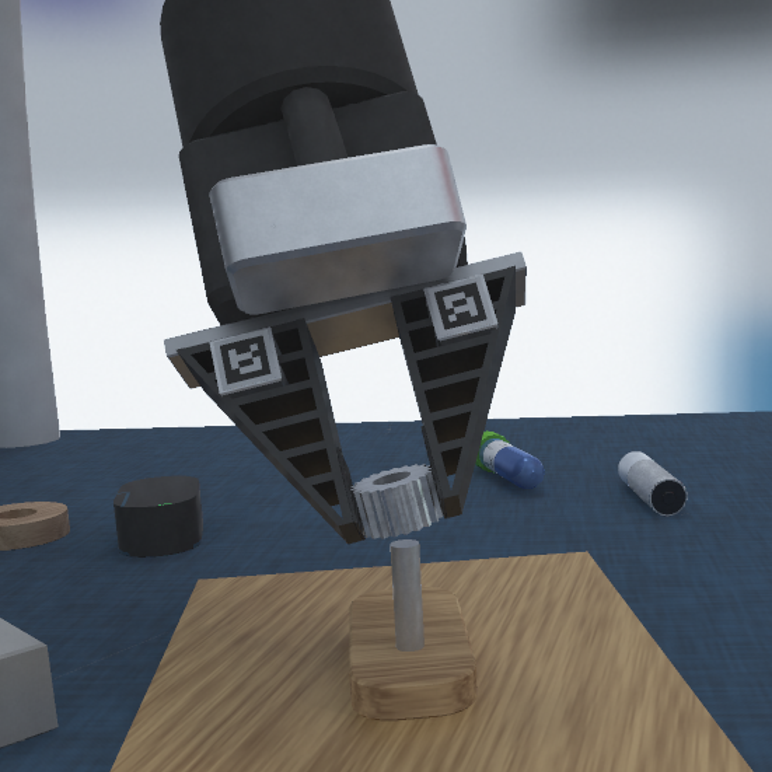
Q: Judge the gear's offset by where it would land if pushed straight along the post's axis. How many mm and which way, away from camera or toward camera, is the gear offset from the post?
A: 5.4 mm toward the camera.
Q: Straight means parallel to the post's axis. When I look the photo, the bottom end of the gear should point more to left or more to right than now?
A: left
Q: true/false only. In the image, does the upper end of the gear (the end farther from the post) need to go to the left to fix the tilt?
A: false
